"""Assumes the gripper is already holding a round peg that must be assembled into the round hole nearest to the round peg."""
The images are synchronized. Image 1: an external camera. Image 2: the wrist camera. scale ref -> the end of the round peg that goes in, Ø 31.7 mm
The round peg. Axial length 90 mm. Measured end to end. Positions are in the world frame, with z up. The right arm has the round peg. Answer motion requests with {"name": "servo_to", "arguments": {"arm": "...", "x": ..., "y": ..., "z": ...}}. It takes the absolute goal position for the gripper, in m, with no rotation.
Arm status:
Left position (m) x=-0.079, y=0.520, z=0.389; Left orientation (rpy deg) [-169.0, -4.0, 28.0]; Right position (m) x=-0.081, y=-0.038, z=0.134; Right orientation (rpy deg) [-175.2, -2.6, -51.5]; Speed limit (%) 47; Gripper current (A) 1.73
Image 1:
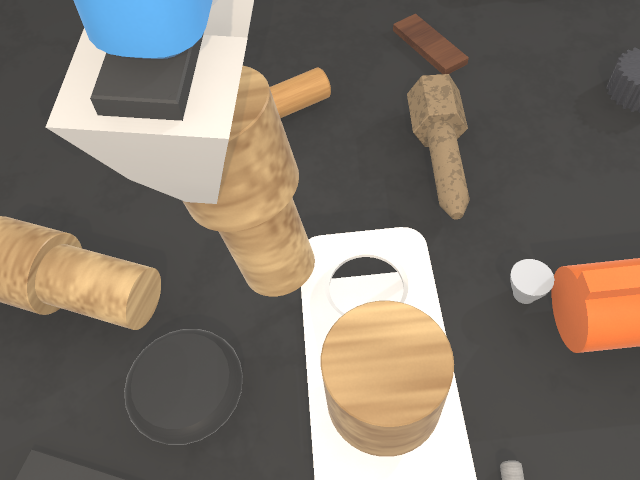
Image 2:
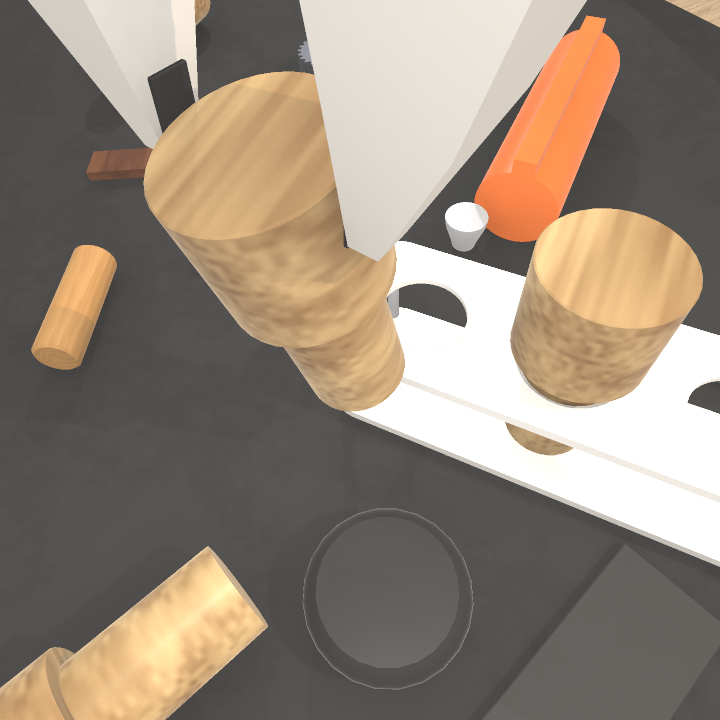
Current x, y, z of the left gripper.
x=-0.079, y=0.520, z=0.389
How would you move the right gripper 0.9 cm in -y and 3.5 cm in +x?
{"name": "servo_to", "arguments": {"arm": "right", "x": -0.046, "y": -0.047, "z": 0.134}}
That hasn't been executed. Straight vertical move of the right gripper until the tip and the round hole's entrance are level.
{"name": "servo_to", "arguments": {"arm": "right", "x": -0.081, "y": -0.038, "z": 0.124}}
